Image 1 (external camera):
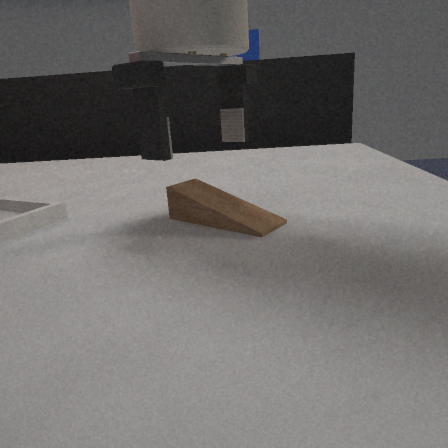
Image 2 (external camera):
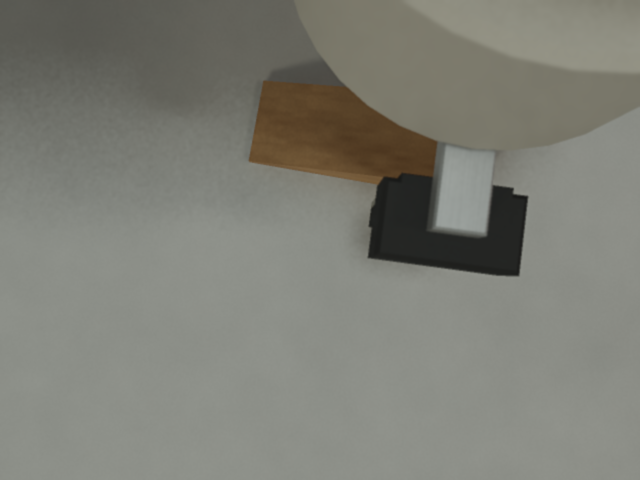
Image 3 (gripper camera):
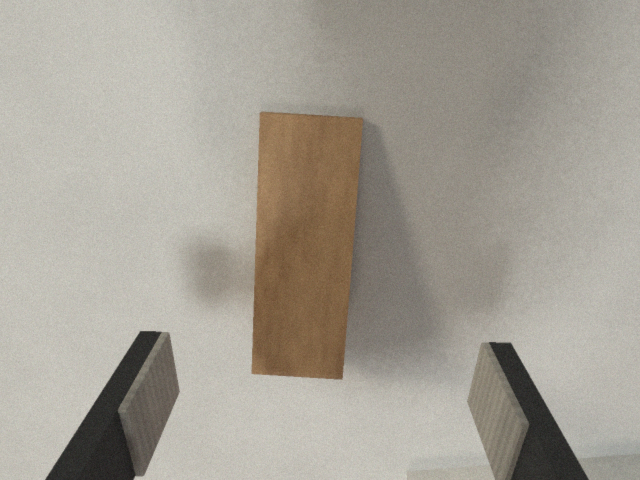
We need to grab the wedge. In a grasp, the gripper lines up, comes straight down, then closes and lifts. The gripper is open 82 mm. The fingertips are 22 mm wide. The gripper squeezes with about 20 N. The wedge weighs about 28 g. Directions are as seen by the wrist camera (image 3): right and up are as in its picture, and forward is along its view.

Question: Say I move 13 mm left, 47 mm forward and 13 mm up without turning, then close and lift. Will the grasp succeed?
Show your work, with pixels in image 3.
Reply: Open fingertips: (184, 293) and (396, 300)
Their height above the table: 10 mm
Way in: clear.
The fingers overlap it by 15 mm from their tips.
Width at the pads: 34 mm
Once gripped, the pads press on it head-on.
Weight: about 28 g
Center of mass: (303, 276), 10 mm horizontally from the middle of where it's gripped
The pads can hold that.
Answer: Yes.
